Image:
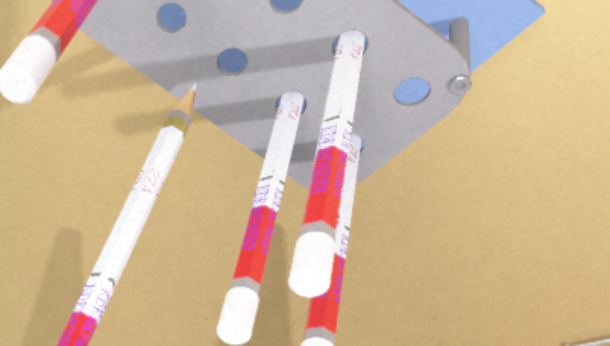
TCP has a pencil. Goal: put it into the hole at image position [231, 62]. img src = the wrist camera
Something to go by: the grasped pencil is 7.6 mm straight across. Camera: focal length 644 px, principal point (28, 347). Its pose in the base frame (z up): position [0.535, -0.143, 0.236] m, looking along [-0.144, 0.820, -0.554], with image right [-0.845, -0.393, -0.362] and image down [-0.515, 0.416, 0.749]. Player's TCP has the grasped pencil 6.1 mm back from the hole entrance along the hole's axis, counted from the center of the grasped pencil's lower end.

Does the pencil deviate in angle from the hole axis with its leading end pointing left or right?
right

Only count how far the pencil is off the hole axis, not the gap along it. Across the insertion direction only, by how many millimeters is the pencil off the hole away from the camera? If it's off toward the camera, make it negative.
+6.7 mm

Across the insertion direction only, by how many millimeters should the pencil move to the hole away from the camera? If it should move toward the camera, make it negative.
-6.7 mm

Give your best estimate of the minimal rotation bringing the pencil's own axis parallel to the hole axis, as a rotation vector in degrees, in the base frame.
[14, 2, 0]

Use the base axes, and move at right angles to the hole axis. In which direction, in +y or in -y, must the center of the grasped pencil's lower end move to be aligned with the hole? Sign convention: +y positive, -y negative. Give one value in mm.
-8.7

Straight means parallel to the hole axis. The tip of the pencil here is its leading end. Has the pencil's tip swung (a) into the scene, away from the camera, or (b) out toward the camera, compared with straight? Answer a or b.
b

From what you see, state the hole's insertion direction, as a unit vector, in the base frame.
[0.00, 0.00, -1.00]
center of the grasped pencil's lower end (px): (196, 84)
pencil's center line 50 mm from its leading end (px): (138, 207)
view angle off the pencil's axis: 44°
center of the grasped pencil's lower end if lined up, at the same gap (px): (228, 72)
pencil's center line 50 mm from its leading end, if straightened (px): (155, 181)
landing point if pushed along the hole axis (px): (200, 74)
